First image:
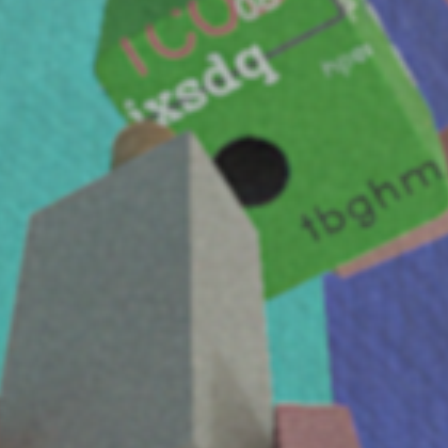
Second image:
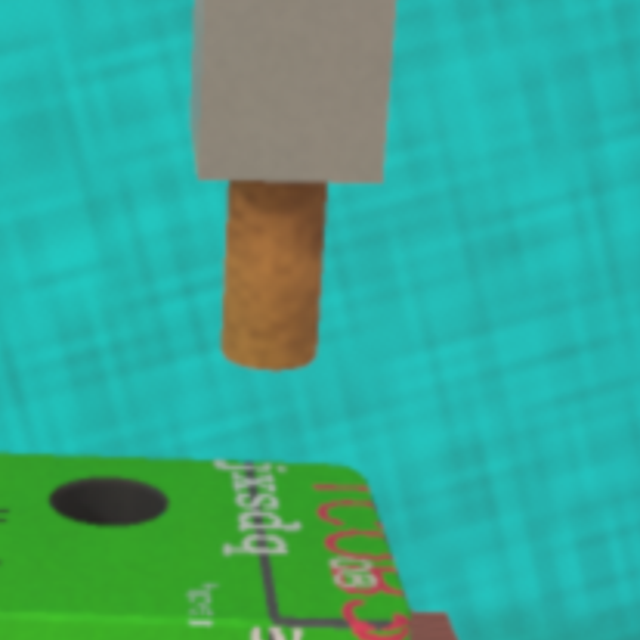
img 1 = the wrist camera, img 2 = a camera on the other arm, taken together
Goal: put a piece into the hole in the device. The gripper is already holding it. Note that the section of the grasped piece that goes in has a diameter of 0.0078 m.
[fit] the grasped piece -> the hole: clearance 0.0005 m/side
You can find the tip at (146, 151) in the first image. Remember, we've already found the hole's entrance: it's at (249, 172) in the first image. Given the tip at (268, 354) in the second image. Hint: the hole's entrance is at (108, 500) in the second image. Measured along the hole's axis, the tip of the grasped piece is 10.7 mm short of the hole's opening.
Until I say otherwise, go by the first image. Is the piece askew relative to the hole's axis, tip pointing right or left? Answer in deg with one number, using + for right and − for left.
-1.4
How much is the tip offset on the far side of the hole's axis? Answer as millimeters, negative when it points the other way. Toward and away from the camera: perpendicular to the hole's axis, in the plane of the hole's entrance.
-7.5
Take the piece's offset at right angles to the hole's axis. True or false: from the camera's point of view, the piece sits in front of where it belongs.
True
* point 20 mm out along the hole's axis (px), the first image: (252, 256)
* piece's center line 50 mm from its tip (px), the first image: (135, 415)
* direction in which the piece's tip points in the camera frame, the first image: [0.01, -0.40, 0.92]
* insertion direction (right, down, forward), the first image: [0.04, -0.40, 0.92]
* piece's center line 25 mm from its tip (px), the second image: (285, 45)
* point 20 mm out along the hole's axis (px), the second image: (117, 258)
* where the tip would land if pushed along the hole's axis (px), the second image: (260, 476)
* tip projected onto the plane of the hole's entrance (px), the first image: (150, 110)
